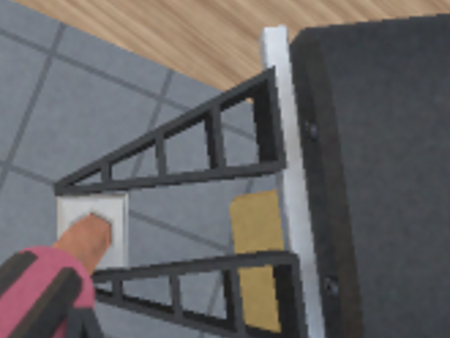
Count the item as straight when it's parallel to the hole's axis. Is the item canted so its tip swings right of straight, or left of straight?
Right

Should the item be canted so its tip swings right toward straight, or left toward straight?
Left

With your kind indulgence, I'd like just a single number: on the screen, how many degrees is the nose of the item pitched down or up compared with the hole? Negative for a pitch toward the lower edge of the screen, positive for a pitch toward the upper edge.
+12°

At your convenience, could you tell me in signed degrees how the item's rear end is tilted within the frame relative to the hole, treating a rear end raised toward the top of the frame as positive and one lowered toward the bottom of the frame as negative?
-12°
